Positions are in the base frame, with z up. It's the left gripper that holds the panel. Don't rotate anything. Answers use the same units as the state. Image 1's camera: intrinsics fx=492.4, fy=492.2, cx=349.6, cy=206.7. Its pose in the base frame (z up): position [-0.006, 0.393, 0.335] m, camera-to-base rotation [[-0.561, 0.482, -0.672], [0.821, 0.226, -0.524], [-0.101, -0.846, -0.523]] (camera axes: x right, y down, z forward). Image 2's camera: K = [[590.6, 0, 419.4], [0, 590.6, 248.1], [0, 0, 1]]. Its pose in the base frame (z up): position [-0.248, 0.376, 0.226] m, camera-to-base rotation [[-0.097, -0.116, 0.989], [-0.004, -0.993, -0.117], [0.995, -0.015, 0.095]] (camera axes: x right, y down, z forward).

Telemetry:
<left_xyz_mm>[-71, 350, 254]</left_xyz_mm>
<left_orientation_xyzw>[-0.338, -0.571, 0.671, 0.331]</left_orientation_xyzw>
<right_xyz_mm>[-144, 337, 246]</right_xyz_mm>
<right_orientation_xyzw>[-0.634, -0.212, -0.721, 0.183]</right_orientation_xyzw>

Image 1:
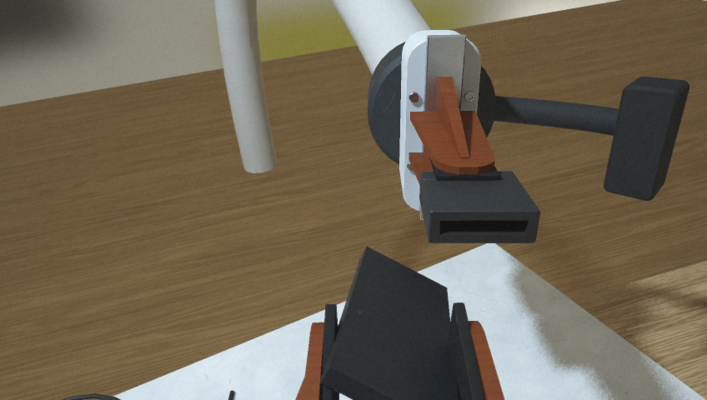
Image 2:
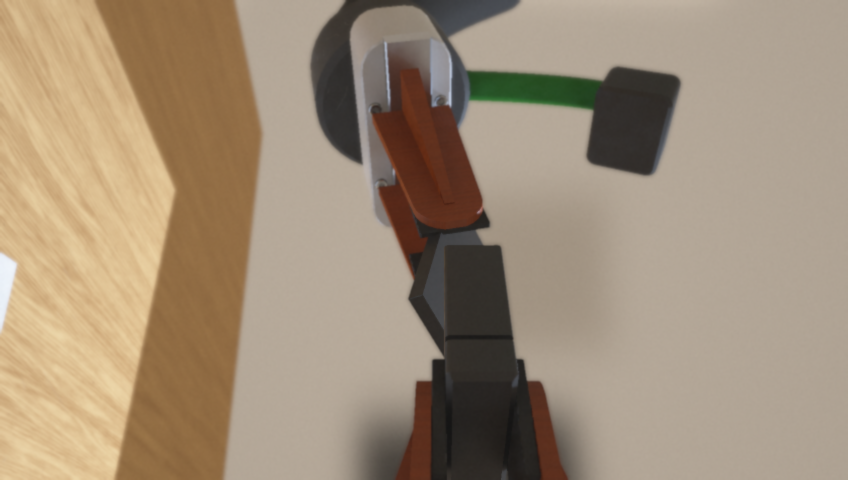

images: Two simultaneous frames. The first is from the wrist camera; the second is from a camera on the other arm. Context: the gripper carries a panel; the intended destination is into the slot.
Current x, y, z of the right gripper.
[-144, 337, 246]

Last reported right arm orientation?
[-0.634, -0.212, -0.721, 0.183]

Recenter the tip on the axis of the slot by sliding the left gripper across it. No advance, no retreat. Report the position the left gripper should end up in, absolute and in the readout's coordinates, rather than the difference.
[-85, 371, 259]

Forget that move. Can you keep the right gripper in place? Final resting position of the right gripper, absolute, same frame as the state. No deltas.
[-144, 337, 246]
